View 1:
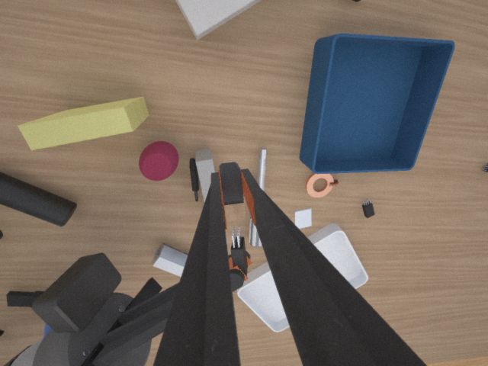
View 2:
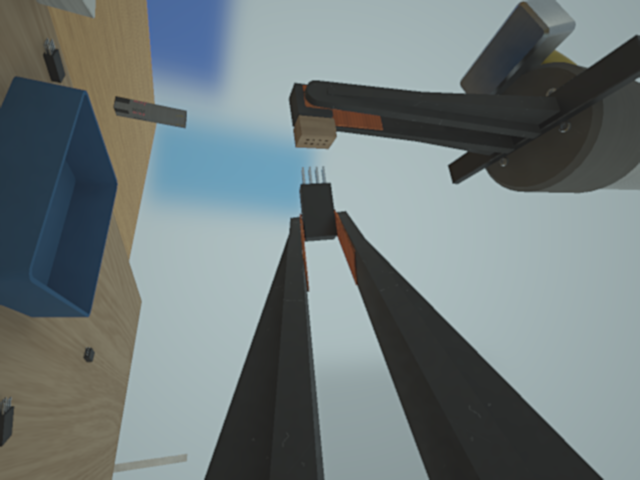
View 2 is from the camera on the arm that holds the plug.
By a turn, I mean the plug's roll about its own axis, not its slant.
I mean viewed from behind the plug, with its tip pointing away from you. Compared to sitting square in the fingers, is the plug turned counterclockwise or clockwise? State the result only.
Clockwise

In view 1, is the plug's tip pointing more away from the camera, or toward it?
Toward

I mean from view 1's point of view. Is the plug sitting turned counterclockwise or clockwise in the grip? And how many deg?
7.9° counterclockwise
